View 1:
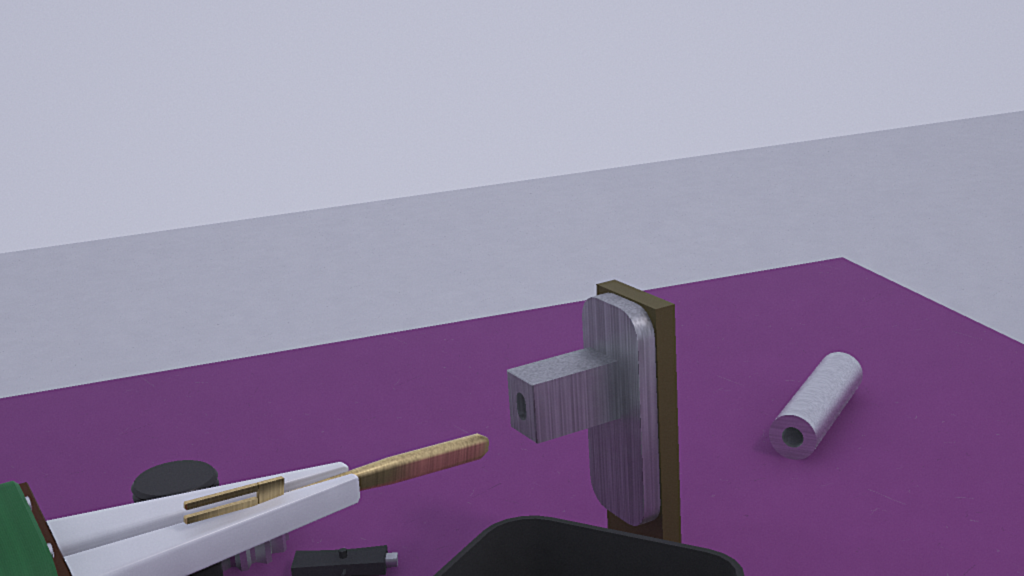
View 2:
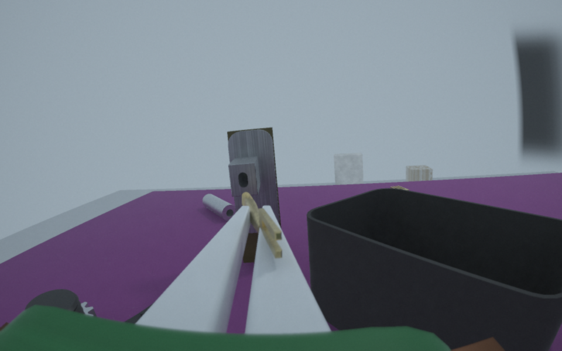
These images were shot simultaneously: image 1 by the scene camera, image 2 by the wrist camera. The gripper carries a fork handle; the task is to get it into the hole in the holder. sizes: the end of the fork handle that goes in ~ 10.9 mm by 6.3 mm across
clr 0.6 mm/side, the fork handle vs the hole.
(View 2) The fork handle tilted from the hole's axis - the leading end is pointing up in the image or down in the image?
Down
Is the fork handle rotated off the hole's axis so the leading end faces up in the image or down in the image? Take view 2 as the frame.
Down
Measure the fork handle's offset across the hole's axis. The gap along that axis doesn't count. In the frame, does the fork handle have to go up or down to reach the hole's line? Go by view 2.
It has to go up in the frame.
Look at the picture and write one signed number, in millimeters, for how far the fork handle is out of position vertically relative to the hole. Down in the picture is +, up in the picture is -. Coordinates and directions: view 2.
+10 mm
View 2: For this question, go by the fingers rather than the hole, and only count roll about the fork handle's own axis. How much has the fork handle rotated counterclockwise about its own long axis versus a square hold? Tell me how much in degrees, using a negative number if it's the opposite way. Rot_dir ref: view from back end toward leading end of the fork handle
1
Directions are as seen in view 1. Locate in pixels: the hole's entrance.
(521, 406)
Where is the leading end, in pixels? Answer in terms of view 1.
(485, 444)
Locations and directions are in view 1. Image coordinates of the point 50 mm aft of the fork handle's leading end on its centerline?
(382, 472)
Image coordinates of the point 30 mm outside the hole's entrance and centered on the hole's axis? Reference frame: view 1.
(456, 425)
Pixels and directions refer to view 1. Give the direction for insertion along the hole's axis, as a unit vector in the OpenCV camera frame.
[0.86, -0.21, 0.46]
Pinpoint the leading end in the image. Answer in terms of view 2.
(245, 198)
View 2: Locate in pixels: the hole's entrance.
(243, 179)
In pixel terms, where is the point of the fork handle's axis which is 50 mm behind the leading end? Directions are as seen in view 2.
(252, 211)
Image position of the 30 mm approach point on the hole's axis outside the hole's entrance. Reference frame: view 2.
(238, 188)
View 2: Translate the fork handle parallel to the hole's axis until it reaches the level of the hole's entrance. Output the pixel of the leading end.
(248, 192)
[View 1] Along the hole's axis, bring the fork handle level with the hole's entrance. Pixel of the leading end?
(526, 432)
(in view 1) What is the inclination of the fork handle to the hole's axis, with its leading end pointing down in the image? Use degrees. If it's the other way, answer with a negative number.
1
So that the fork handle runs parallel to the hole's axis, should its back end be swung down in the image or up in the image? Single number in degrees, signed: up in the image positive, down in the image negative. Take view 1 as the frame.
-1
